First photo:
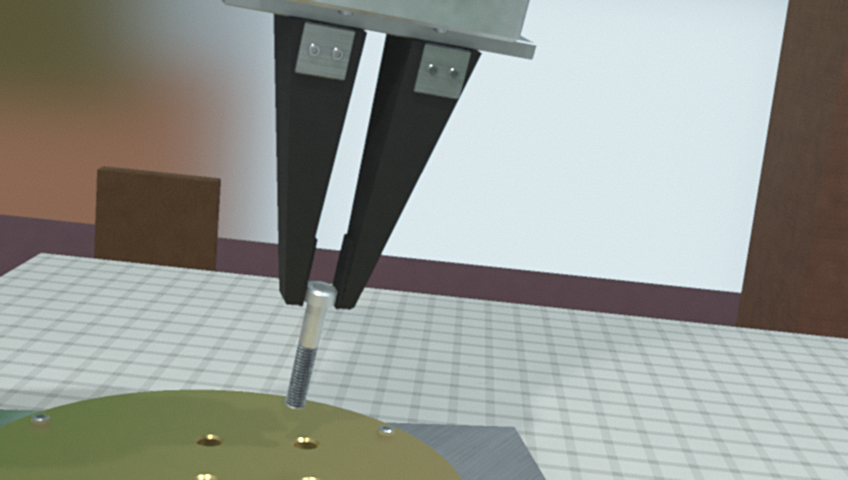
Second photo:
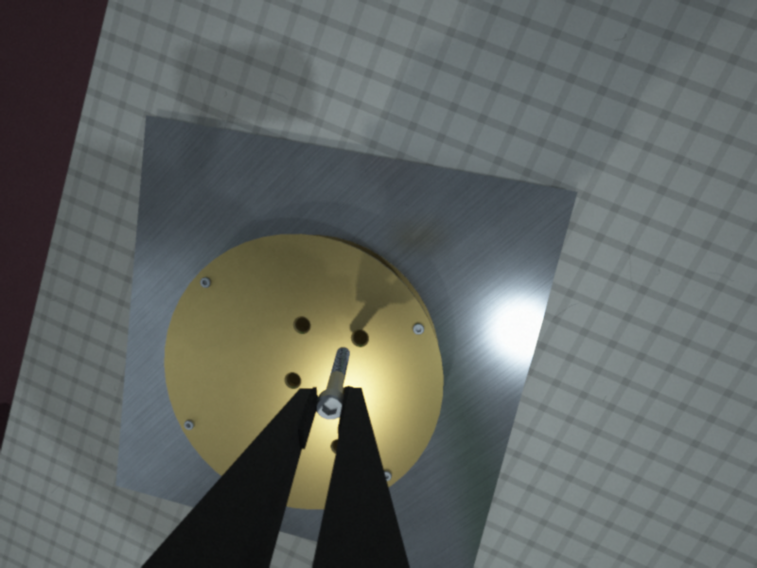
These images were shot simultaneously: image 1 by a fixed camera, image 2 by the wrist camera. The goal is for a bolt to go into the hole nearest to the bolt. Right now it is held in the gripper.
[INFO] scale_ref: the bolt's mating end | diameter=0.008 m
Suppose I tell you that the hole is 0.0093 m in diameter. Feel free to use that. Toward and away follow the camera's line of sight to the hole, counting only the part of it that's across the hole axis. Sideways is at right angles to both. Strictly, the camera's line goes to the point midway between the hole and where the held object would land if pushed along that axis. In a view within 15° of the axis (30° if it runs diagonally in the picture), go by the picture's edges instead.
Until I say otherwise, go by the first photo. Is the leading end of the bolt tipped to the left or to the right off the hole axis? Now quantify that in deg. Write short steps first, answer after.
Leading end at (294, 404)
30 mm back along its center line: (310, 334)
If it were straight, that would be at (300, 329)
The difference has a component of 10.5 px to the right
At about 2.68 px/mm, that's 10.5 / 2.68 = 3.9 mm
Its tail end leans asin(3.9 / 30) = 7° that way, so its leading end points to the left
Answer: 7° left

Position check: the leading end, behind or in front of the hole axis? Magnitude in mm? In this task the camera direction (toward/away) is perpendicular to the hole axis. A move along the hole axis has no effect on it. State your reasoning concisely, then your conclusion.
The first photo: leading end at (294, 404), hole at (305, 443)
The second photo: leading end at (343, 352), hole at (359, 338)
Let g be the gap along the axis, d the offset away from the first photo's camera, and s the offset to the right in the first photo
s ≈ -5.3 mm
In the first photo it looks 14.3 mm out along the axis: 0.92 g + 0.39 d = 14.3
In the second photo it looks 11.5 mm out along the axis: 0.33 g - 0.92 d - 0.22 s = 11.5
Solving: g = 17.6 mm, d = -4.9 mm
Answer: 4.9 mm in front

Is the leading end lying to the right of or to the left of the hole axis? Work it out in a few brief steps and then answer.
Leading end at (294, 404), hole at (305, 443)
Gap along the axis ≈ 17.6 mm
Pushed straight in, it lands at (291, 447)
Its miss has a component of 13.9 px to the left
Scale that way ≈ 2.6 px/mm
Offset = 13.9 / 2.6 = 5.3 mm
Answer: Left

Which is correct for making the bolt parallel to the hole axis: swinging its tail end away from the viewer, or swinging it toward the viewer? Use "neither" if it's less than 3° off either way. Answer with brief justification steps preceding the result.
If it were straight, the bolt would be seen about 69° from end-on
It's seen about 62° from end-on
Its tail end leans 69 - 62 = 7° toward the viewer, so its leading end points away from the viewer
Answer: Away
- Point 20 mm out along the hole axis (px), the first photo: (309, 395)
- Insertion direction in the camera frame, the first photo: [-0.09, 0.97, 0.22]
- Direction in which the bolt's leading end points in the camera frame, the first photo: [-0.23, 0.92, 0.32]
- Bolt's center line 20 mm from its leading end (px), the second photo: (338, 371)
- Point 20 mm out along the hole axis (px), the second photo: (353, 348)
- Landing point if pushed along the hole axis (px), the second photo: (349, 343)
